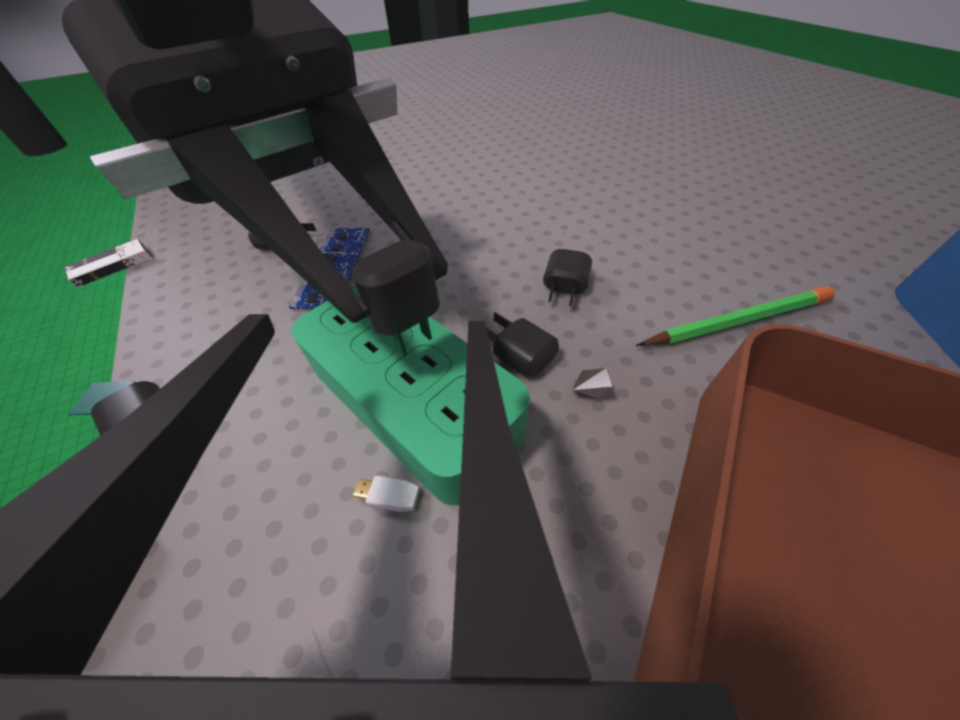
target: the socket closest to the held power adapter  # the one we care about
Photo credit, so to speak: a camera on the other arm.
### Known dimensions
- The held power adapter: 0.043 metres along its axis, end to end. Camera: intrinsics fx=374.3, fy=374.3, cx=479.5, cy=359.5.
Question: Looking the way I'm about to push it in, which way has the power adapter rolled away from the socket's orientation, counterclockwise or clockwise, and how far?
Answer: Clockwise, 7°.

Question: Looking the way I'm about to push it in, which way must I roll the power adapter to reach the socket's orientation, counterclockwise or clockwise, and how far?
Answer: Counterclockwise, 7°.

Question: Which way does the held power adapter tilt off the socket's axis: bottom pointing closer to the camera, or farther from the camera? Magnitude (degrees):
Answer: Closer, 2°

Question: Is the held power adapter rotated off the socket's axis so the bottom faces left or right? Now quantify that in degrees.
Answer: Right, 1°

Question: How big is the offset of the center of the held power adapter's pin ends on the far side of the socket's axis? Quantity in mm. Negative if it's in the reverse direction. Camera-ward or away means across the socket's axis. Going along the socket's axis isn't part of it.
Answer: 3.7

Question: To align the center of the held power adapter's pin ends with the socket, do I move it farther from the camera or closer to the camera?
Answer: Closer

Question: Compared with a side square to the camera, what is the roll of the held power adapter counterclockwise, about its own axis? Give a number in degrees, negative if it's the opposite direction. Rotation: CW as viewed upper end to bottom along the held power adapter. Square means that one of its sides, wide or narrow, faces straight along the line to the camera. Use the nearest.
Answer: 22

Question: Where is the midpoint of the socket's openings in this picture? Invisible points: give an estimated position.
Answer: (418, 369)

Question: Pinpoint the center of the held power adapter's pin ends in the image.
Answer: (414, 343)

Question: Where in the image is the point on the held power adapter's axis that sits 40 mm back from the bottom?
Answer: (392, 264)

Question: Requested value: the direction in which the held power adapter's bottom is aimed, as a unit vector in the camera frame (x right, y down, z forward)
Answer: [0.06, 0.64, 0.76]

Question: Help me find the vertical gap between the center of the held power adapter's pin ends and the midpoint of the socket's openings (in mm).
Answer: 13.2 mm

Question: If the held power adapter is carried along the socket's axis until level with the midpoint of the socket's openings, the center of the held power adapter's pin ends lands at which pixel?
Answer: (419, 362)

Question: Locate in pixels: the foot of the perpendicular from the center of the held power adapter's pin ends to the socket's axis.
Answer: (413, 350)

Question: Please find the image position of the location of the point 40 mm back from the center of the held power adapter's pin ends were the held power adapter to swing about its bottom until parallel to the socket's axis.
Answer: (395, 266)
